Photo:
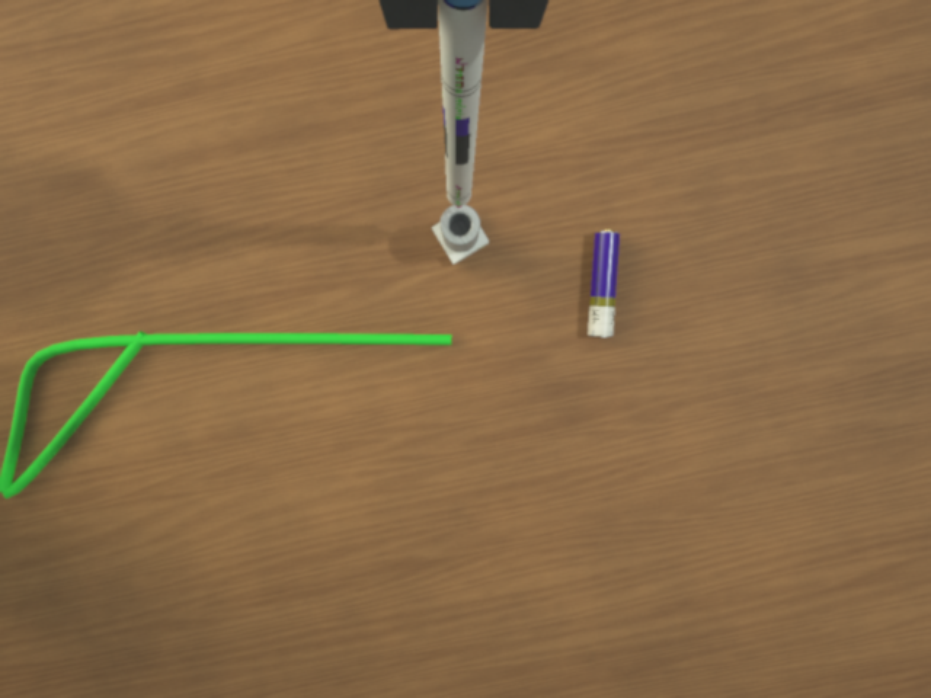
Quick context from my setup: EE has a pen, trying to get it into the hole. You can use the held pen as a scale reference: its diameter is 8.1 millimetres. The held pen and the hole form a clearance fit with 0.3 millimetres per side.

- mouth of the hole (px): (460, 224)
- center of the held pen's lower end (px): (458, 208)
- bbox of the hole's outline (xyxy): [448, 212, 471, 235]
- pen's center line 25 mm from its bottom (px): (459, 187)
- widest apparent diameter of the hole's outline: 23 px
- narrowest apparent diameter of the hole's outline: 23 px
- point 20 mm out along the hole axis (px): (459, 215)
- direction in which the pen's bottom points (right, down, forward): [-0.01, 0.02, 1.00]

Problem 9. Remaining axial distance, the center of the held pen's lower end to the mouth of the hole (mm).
Hard to tell when looking along the axis: roughly 0 to 23 mm. A look from the side would settle it.
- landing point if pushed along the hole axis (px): (458, 210)
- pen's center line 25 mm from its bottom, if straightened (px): (458, 194)

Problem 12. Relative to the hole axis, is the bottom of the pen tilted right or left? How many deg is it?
1 degree left

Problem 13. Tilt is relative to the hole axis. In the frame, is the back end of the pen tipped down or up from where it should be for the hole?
up

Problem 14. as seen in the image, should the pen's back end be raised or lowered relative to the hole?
it should be lowered.

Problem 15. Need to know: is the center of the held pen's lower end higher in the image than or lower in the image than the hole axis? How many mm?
5.1 mm higher

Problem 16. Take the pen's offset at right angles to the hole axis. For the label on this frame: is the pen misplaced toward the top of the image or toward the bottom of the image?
Top
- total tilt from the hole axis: 5 degrees
